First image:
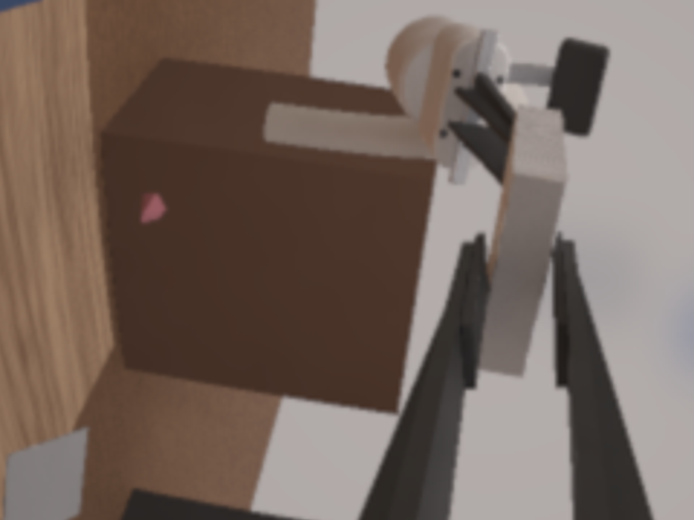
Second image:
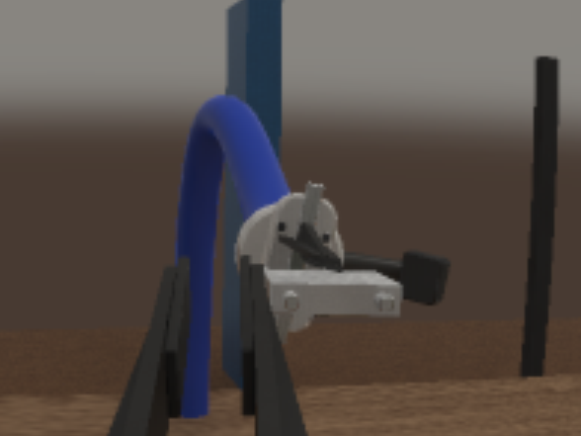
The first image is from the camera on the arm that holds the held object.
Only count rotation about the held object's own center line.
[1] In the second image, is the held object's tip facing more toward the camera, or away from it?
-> toward
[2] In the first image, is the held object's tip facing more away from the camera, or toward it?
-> away
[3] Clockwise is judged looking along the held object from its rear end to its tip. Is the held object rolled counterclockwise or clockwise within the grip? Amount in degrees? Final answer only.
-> clockwise, 12 degrees
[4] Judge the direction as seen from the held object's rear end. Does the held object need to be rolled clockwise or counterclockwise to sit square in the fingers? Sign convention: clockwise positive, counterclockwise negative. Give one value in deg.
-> -12
